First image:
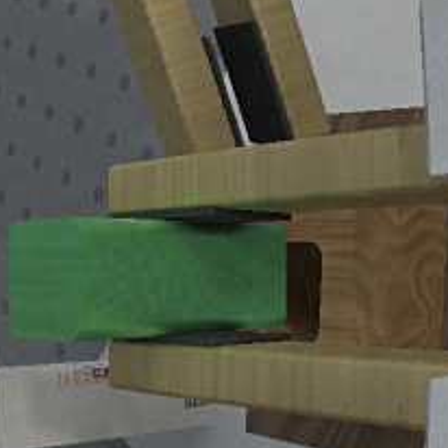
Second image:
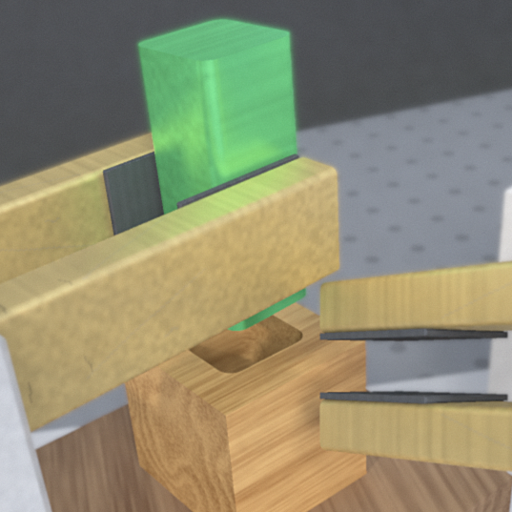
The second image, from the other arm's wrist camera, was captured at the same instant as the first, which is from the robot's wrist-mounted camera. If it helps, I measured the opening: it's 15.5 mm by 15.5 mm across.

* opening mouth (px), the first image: (281, 291)
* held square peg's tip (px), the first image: (248, 275)
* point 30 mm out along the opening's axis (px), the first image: (132, 293)
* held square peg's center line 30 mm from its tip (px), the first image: (86, 278)
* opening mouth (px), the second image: (238, 336)
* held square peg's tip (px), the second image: (241, 296)
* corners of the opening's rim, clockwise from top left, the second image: (167, 336), (246, 299), (309, 336), (228, 377)
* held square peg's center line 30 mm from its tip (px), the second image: (219, 93)
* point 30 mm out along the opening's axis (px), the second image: (220, 148)
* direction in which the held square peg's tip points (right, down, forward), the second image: [0.08, 0.83, 0.56]
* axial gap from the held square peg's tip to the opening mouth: 8.1 mm
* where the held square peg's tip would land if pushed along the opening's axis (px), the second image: (246, 343)
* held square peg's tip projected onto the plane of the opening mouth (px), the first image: (283, 275)
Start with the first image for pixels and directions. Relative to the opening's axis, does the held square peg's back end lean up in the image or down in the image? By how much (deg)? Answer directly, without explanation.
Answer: down, 1 deg
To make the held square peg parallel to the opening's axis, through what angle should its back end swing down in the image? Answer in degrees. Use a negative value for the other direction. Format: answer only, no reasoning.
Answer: -1
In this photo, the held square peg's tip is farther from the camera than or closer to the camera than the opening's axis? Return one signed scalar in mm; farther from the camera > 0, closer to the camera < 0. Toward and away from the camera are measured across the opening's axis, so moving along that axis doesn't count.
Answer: -0.5
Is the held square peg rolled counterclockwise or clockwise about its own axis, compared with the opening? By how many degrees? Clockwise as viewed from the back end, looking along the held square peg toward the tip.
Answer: counterclockwise, 3 deg
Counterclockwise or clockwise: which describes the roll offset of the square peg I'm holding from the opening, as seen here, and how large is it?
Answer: Counterclockwise, 3°.
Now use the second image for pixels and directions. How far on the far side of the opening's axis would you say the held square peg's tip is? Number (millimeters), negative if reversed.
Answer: -2.2
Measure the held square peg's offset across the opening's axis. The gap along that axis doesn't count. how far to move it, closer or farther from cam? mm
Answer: farther, 2.2 mm
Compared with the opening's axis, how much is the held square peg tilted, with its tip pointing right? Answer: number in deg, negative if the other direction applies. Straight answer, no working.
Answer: 1
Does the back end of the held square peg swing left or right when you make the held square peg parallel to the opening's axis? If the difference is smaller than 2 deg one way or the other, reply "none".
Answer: none
